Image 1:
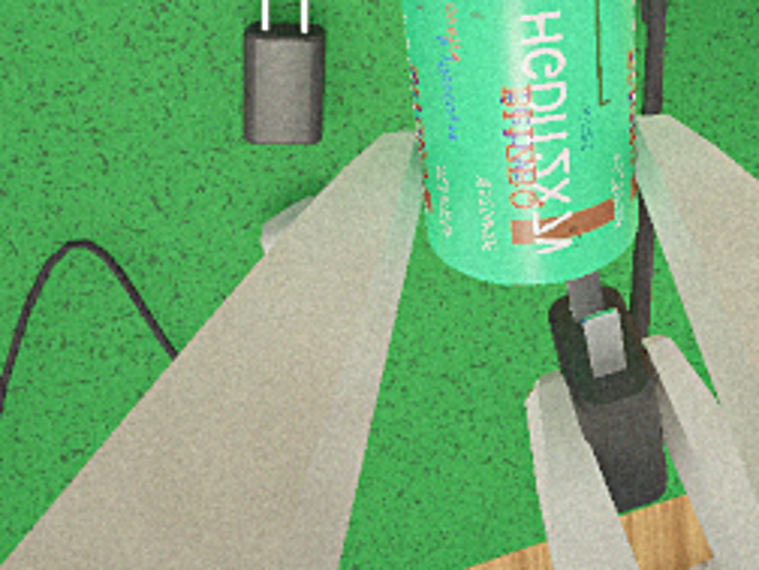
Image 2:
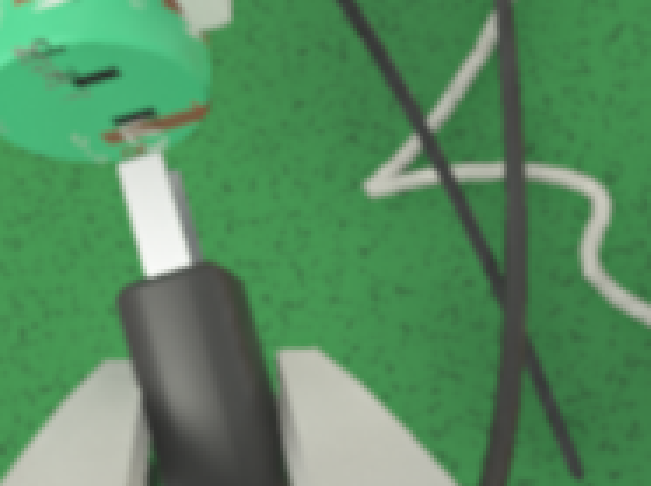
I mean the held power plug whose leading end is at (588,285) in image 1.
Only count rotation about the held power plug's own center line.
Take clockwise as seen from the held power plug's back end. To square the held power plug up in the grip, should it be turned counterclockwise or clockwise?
Clockwise
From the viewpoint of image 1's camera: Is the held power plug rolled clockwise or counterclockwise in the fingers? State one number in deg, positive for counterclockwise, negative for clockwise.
-10
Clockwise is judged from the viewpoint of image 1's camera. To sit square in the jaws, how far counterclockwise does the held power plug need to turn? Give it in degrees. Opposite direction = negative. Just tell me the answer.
10
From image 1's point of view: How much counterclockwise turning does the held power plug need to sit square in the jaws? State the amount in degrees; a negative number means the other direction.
10
